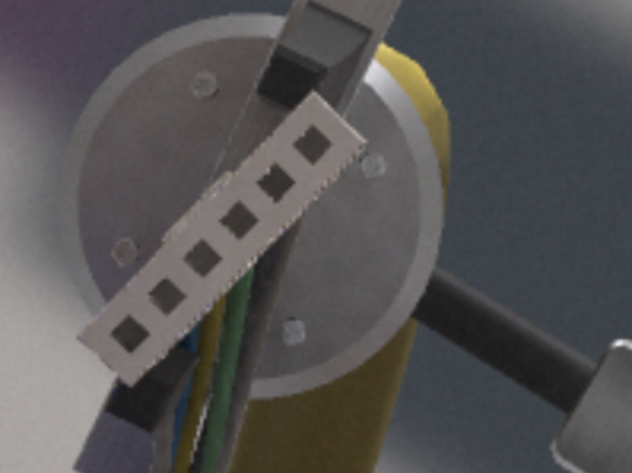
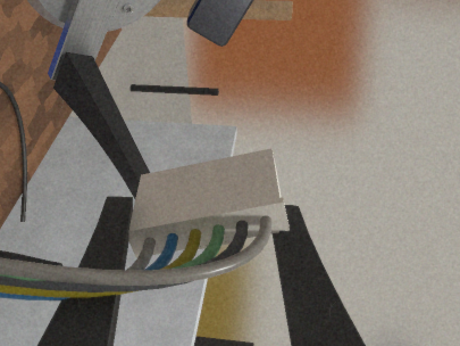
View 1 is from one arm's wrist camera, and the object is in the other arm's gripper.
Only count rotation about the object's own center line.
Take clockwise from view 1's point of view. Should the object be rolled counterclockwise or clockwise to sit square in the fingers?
Counterclockwise
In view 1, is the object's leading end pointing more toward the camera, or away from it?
Toward
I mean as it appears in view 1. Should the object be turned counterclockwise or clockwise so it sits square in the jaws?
Counterclockwise
